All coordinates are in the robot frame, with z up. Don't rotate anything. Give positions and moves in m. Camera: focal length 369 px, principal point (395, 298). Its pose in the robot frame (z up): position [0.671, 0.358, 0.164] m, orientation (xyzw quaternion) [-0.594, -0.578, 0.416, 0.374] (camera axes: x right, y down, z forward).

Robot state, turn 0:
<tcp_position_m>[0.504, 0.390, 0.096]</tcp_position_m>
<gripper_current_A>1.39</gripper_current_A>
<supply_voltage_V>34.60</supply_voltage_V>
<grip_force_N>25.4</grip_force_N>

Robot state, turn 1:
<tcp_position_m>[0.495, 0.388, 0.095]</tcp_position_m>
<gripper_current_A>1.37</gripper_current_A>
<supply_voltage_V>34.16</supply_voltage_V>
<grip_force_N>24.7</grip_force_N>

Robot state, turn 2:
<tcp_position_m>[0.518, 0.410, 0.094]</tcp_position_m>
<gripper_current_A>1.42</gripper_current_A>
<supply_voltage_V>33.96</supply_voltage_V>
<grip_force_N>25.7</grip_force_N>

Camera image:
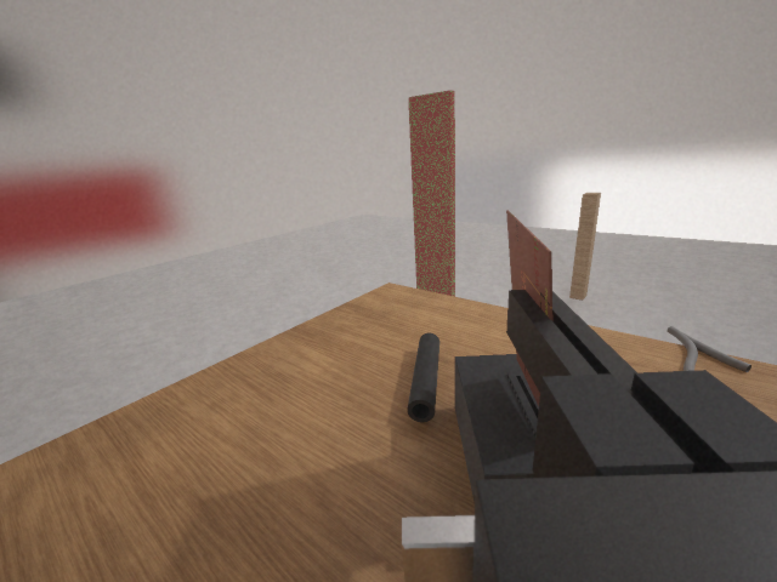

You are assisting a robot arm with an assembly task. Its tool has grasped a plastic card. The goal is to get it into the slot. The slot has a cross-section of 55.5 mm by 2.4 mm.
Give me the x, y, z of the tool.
[0.518, 0.410, 0.094]
